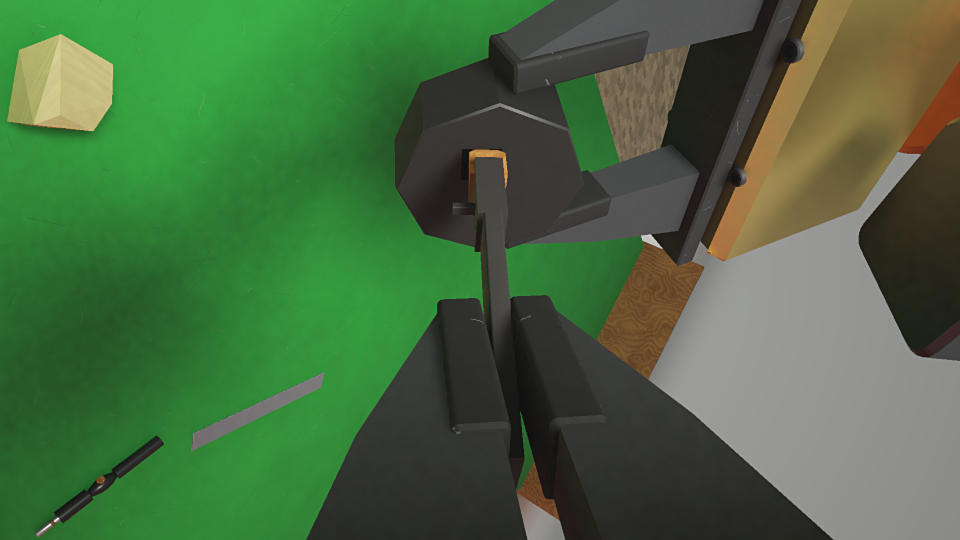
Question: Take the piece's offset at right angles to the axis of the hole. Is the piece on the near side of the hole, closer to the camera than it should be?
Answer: Yes
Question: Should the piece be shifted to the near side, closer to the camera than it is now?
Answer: No
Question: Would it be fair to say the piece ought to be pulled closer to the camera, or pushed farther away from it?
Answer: pushed
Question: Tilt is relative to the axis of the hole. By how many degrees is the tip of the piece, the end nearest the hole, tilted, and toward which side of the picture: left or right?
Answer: 3° to the right
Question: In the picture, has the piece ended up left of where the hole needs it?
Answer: No
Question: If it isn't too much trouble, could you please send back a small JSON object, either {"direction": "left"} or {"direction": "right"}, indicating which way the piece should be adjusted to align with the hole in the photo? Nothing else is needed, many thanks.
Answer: {"direction": "left"}
